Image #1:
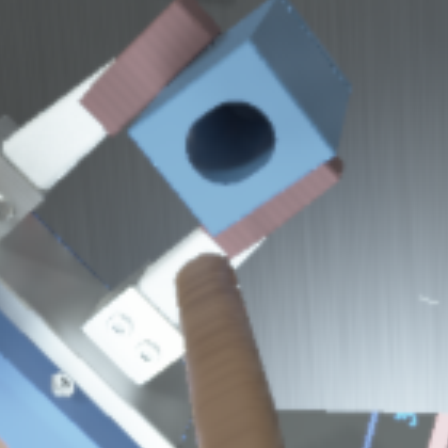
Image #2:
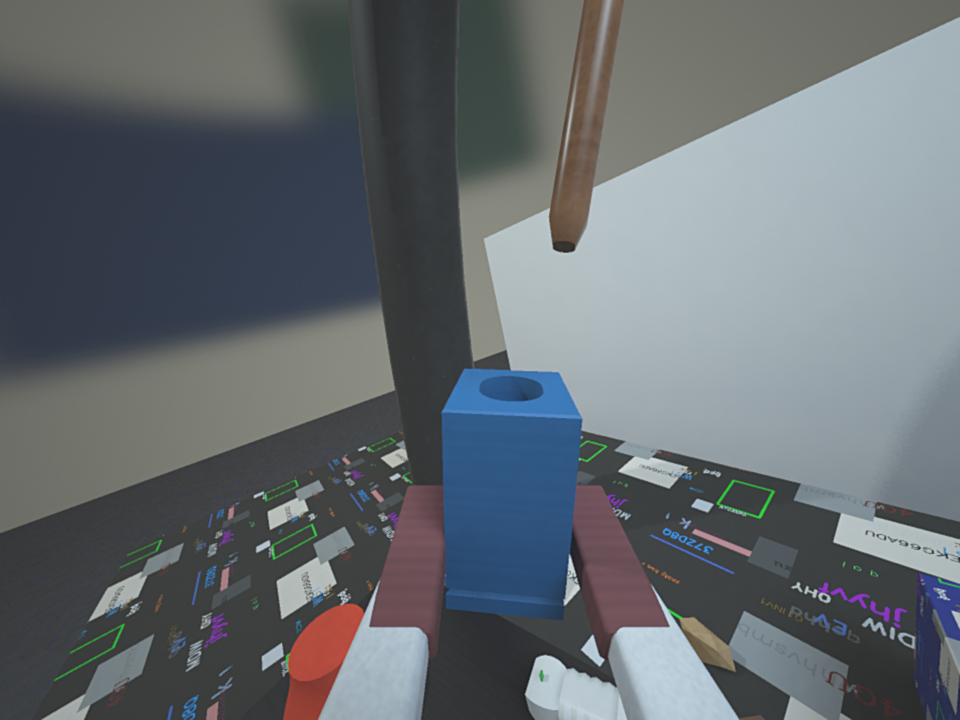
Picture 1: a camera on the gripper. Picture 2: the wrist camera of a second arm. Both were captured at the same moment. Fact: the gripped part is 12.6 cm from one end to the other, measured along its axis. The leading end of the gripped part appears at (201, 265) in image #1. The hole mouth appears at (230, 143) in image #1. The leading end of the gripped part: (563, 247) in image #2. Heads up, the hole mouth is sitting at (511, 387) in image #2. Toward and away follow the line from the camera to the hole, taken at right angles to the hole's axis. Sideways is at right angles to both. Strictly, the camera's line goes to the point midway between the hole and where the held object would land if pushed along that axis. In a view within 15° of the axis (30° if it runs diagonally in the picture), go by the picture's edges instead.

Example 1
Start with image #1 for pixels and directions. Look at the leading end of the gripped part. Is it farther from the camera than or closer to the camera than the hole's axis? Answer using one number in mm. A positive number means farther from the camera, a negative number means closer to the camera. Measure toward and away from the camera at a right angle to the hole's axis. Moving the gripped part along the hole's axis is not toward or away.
8
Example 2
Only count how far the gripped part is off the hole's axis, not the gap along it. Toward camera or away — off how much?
8 mm away from the camera.
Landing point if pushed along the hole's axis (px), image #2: (553, 399)
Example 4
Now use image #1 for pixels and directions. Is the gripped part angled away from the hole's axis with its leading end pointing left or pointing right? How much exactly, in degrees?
13° left
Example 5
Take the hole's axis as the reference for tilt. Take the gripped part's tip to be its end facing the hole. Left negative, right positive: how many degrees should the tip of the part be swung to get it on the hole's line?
13°
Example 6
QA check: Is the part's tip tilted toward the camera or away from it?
The tip is tilted 9° away from the camera.
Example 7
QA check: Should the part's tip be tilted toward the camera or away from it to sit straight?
The tip should be tilted 9° toward the camera.
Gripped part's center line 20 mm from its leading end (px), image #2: (584, 119)
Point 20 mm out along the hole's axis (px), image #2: (514, 281)
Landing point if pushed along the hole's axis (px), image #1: (231, 199)
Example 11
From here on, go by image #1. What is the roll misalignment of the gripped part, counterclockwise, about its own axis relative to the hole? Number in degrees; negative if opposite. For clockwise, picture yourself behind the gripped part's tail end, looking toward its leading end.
-11
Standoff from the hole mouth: 25 mm
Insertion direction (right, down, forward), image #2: [-0.01, 0.97, 0.25]
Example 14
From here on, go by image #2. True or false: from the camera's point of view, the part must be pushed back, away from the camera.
True
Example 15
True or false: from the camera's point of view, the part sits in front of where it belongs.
True
